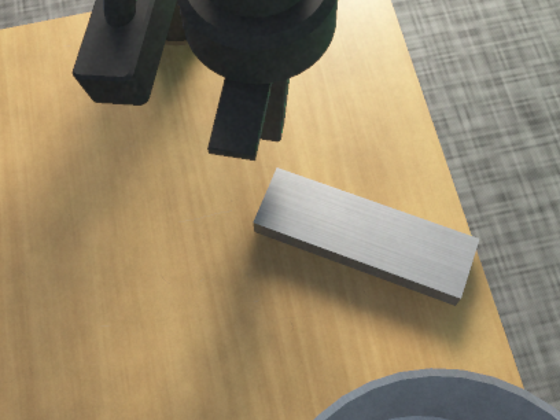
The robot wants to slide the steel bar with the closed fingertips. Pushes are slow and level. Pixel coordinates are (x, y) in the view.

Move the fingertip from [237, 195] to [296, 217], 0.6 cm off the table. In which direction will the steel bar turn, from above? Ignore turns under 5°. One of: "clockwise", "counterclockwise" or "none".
none
